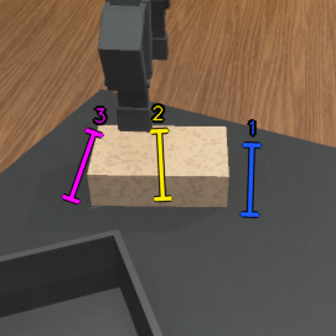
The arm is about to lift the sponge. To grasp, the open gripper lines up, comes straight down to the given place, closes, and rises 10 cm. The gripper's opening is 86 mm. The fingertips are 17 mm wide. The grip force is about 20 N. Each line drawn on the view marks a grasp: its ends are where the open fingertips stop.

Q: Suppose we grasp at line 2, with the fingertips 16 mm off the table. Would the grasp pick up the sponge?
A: Yes.
